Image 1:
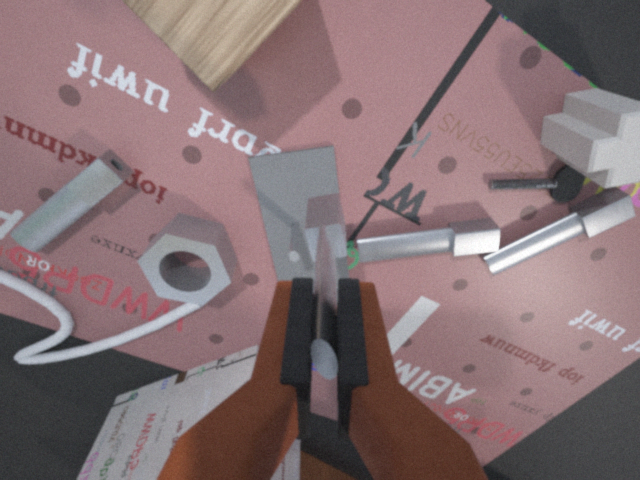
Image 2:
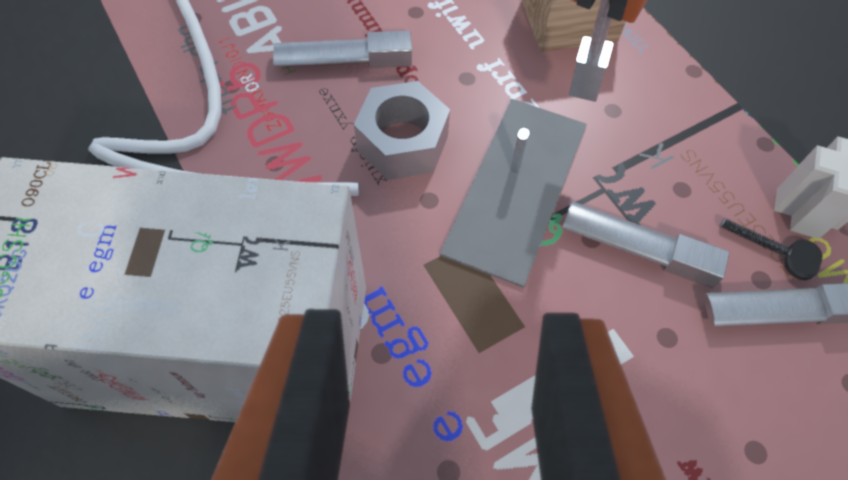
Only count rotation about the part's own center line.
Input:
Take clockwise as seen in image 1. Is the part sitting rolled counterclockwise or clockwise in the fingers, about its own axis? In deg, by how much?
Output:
Counterclockwise, 12 degrees
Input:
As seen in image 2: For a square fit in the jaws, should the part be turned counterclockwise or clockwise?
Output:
Clockwise
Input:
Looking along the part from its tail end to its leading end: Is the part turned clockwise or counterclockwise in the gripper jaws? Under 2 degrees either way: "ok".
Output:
Counterclockwise
